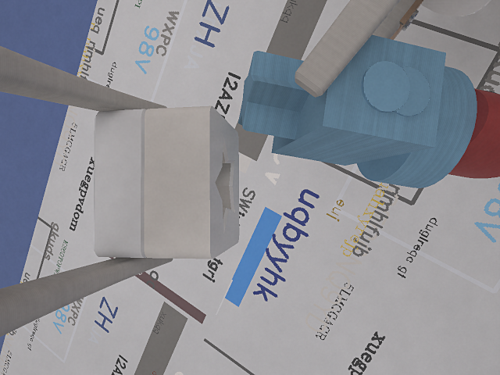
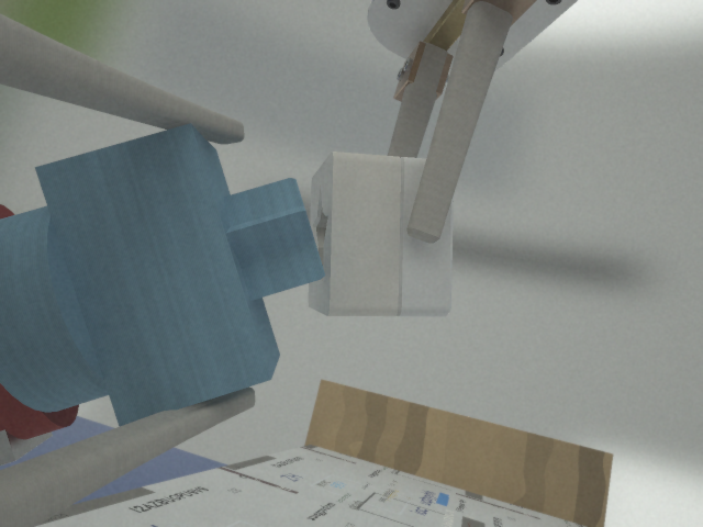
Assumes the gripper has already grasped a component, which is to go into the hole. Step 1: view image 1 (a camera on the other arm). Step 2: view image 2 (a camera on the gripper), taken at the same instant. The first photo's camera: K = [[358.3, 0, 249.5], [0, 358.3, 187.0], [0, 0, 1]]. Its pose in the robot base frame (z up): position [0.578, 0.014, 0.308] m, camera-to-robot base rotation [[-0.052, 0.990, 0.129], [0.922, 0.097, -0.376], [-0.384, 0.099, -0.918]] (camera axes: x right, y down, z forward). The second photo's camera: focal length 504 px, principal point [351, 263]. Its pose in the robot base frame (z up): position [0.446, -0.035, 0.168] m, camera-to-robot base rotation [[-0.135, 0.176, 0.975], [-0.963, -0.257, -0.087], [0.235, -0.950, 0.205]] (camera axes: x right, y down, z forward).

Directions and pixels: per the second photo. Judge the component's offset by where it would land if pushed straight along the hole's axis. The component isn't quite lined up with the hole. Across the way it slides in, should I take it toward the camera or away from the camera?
away
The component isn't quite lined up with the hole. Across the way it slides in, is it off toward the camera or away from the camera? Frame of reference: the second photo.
toward
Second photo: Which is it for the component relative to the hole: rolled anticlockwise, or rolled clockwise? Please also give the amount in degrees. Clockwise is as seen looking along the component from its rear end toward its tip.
1 degree clockwise
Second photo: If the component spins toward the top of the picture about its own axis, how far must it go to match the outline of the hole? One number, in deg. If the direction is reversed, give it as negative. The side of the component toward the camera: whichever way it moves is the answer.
1
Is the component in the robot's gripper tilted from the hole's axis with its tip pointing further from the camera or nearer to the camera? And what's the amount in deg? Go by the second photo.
8 degrees nearer
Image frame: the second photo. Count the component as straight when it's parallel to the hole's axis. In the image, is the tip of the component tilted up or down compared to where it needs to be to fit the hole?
up
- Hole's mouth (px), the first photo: [227, 184]
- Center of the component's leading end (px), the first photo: [246, 93]
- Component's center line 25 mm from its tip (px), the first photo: [317, 107]
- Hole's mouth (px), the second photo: [319, 238]
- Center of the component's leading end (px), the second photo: [312, 231]
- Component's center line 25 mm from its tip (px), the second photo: [209, 262]
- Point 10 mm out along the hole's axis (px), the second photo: [285, 236]
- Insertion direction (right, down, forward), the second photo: [0.98, 0.03, 0.21]
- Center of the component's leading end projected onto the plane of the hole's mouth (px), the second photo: [337, 232]
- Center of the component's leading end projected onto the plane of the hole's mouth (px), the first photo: [227, 94]
